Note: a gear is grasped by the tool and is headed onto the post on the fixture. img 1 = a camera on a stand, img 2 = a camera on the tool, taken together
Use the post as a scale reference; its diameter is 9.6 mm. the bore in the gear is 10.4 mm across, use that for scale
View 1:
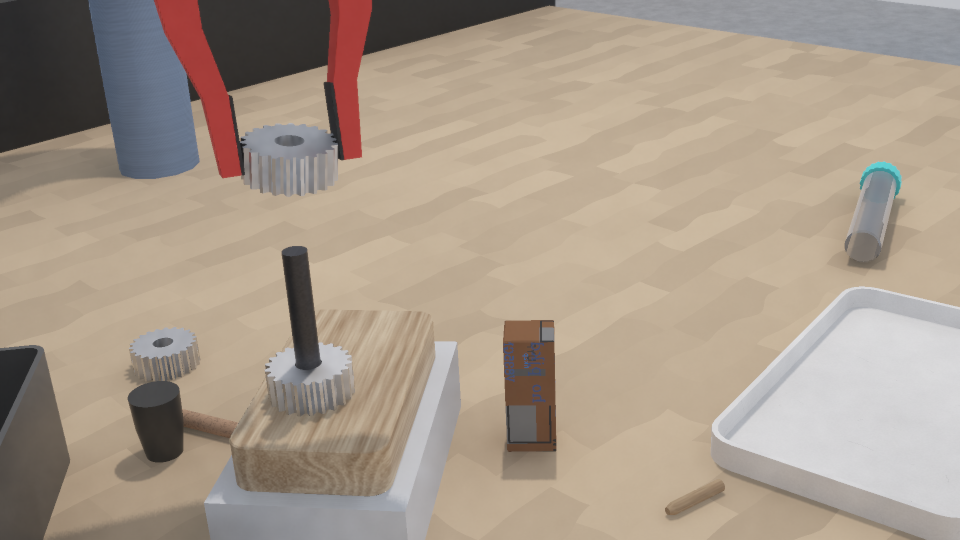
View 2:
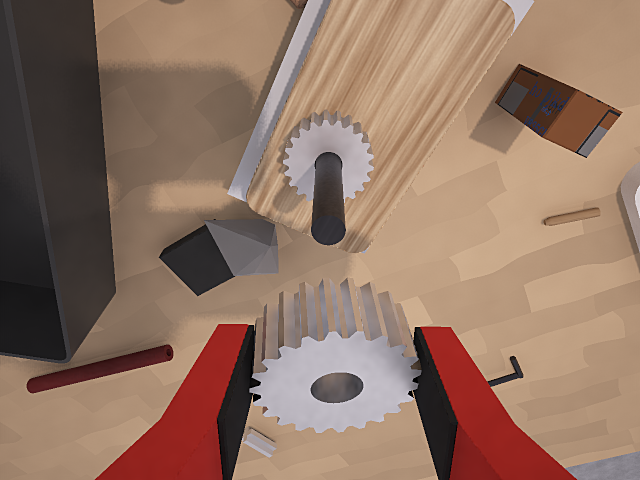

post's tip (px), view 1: (294, 250)
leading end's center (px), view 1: (289, 176)
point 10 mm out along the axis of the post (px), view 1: (291, 226)
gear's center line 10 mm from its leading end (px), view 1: (289, 150)
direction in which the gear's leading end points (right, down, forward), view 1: [-0.07, 0.88, 0.47]
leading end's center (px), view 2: (330, 333)
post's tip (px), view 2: (328, 230)
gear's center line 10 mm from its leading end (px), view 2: (335, 372)
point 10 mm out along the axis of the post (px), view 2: (328, 250)
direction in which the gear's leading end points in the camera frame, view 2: [-0.08, -0.61, 0.79]
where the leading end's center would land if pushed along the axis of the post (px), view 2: (330, 253)
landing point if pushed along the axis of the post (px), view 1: (299, 258)

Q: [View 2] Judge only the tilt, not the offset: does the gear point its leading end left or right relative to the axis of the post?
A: left

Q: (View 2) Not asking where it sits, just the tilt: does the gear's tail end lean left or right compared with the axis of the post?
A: right

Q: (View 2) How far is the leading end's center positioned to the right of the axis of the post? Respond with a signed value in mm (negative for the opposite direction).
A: +1

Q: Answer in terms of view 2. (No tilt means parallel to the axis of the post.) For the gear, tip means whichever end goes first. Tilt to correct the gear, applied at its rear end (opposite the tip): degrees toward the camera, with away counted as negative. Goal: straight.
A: 5°

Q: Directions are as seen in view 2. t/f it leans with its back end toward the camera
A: false

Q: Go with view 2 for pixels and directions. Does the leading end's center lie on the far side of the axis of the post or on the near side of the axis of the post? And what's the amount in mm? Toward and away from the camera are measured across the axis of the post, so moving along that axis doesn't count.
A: far side, 8 mm

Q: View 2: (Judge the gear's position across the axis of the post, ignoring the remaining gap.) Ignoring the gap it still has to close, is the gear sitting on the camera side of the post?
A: No

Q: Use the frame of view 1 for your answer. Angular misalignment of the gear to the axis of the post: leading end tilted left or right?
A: left

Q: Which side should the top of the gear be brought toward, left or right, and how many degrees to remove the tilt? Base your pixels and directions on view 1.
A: Left, 6°
